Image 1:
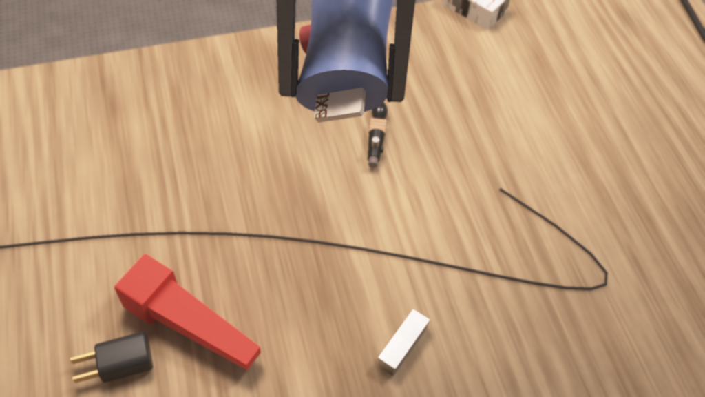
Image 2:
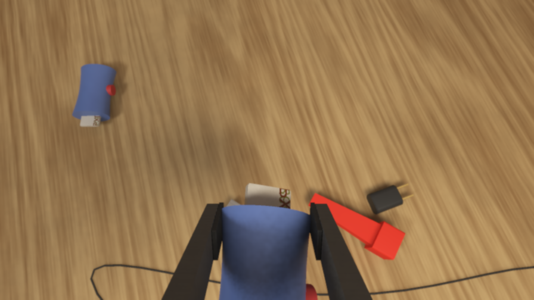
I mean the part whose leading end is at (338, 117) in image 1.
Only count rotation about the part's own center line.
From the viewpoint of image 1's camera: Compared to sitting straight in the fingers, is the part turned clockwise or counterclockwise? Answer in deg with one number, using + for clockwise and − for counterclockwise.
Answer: -23
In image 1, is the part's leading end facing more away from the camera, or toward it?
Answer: toward
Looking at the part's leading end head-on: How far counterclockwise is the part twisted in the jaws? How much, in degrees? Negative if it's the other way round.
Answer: +23
